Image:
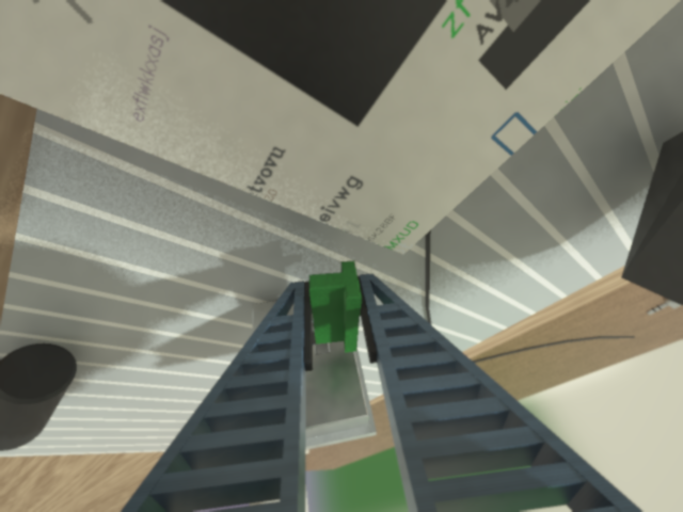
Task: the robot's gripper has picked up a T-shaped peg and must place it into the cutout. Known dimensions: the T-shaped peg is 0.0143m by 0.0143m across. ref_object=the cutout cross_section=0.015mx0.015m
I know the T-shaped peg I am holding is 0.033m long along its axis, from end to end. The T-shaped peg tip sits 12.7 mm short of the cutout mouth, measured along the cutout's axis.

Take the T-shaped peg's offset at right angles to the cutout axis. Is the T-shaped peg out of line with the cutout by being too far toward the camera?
Yes

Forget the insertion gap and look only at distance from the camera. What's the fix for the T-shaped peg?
Move it away from the camera.

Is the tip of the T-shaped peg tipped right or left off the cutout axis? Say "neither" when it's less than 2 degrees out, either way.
Left

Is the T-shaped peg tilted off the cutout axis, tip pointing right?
No

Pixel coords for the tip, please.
[335, 335]

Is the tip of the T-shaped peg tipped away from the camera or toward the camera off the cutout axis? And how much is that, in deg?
Toward, 1 degree

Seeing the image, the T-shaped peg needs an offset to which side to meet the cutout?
The left

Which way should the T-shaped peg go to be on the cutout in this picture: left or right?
left

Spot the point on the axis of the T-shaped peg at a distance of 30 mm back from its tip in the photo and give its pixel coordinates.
[333, 286]

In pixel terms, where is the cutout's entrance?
[308, 337]

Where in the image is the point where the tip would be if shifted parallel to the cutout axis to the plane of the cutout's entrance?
[336, 350]
